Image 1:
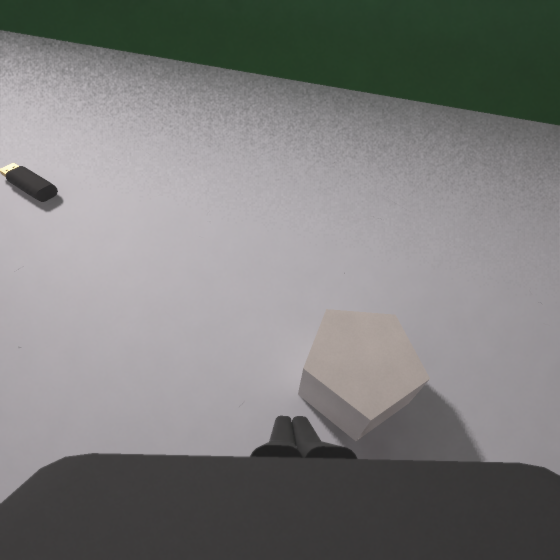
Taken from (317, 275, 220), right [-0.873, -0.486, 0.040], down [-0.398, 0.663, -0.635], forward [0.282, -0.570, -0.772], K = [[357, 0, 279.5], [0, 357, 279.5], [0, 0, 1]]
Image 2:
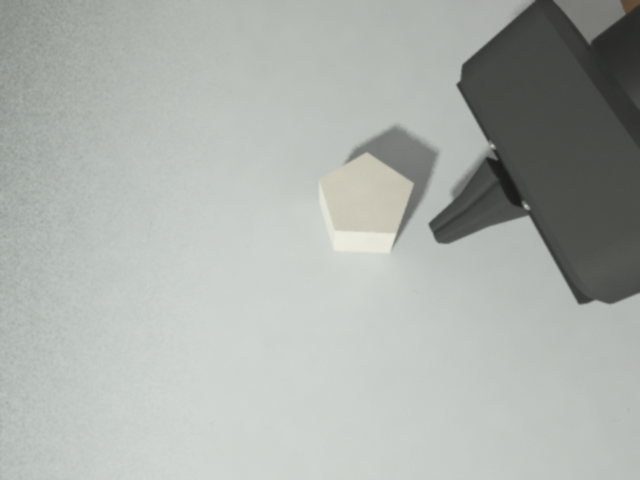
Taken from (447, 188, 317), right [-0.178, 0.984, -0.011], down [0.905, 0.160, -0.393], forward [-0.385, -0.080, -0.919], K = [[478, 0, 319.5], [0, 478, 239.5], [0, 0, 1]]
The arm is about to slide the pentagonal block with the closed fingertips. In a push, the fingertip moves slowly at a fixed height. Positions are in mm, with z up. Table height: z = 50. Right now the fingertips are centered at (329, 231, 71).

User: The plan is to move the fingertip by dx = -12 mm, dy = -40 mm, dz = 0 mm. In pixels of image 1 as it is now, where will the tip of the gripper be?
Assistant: (356, 366)

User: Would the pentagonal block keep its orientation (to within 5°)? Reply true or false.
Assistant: true

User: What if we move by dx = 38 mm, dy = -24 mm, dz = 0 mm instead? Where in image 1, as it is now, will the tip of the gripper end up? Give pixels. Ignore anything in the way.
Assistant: (243, 343)

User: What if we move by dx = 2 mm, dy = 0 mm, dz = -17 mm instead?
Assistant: (284, 439)

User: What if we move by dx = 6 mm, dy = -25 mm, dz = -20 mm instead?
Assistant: (302, 391)

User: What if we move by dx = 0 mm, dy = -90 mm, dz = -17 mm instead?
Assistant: (361, 300)
